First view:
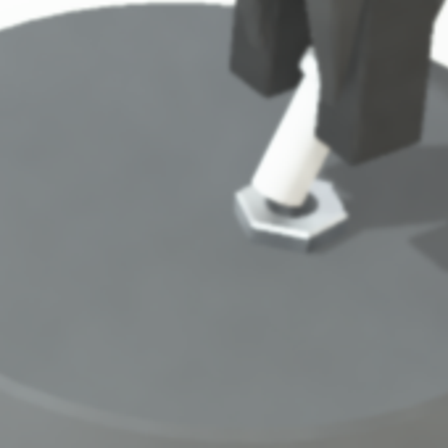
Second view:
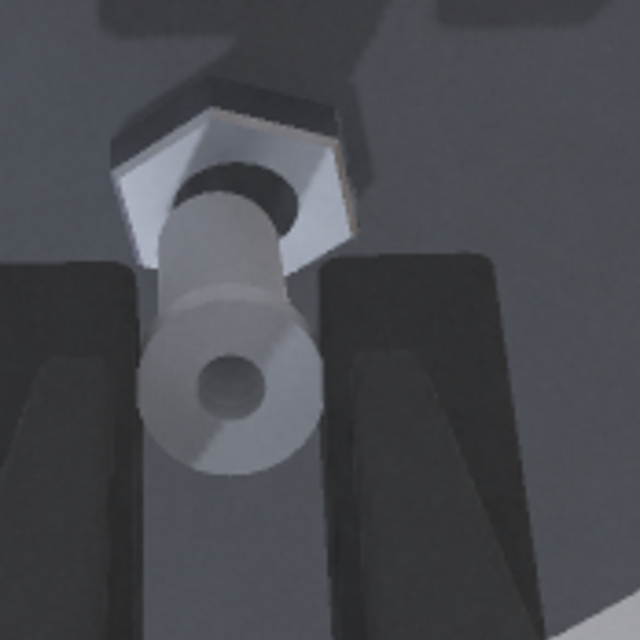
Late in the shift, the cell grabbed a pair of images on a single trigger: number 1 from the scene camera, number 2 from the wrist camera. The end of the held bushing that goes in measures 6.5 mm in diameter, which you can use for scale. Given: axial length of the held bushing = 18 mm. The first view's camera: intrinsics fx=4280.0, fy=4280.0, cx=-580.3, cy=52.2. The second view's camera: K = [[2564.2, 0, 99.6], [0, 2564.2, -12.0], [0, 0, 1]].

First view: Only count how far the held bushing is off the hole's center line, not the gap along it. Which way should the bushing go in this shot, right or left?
It should go right.

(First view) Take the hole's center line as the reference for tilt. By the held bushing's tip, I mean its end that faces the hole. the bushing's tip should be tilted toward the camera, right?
no

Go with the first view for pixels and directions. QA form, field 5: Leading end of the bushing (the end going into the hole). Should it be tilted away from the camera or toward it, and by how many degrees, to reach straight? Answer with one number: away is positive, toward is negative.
16°

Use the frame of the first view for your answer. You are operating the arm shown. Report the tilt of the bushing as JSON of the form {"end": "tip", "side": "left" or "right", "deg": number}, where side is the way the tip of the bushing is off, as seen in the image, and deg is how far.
{"end": "tip", "side": "left", "deg": 19}

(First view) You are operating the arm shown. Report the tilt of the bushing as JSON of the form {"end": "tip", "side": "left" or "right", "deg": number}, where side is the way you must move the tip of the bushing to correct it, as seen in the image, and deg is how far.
{"end": "tip", "side": "right", "deg": 19}

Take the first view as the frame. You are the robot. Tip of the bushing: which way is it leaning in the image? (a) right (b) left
b
